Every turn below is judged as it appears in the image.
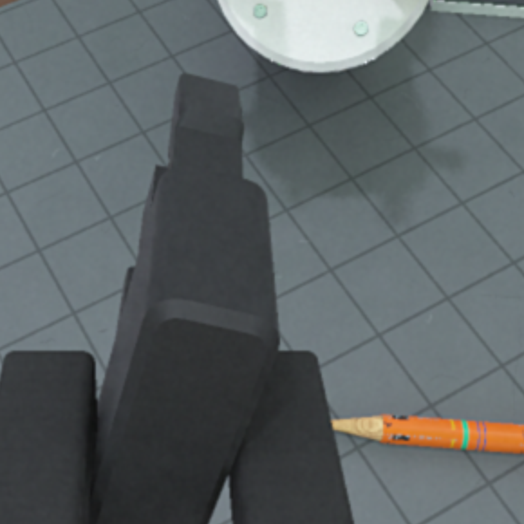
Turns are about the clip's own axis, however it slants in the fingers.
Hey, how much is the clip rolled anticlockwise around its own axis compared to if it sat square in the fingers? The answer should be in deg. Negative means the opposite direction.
-14
